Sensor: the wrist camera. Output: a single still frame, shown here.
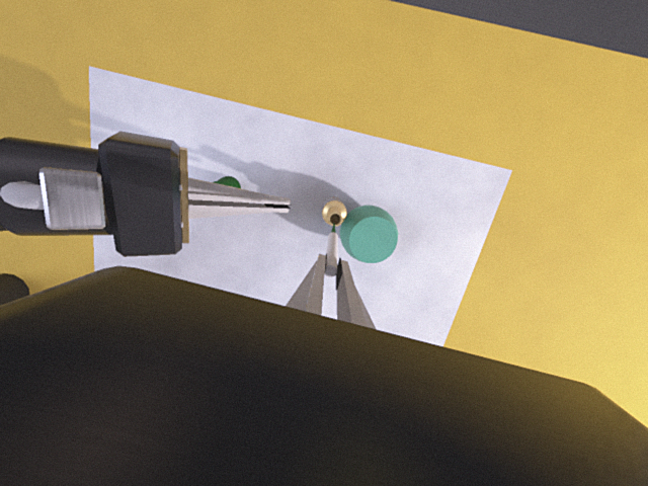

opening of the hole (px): (335, 219)
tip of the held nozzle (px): (334, 223)
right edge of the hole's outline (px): (341, 219)
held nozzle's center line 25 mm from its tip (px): (333, 230)
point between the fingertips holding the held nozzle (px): (331, 262)
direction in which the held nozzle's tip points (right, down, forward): [0.03, -0.35, 0.94]
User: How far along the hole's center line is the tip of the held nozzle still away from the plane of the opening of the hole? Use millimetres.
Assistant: Can't tell exactly when looking along the axis: roughly 0 to 11 mm. A look from the side would help.
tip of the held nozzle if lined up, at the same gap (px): (335, 219)
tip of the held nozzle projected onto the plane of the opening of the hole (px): (334, 223)
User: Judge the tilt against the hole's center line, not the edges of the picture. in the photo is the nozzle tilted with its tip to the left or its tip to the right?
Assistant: right
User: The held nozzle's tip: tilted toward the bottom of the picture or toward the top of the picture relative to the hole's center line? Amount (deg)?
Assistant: 6 degrees up
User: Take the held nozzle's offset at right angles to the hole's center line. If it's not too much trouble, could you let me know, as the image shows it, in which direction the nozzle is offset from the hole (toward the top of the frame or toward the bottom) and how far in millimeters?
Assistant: Toward the bottom of the frame, 4 mm
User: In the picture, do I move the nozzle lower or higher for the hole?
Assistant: Move it higher in the picture.
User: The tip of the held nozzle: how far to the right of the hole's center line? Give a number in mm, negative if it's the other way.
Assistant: -1
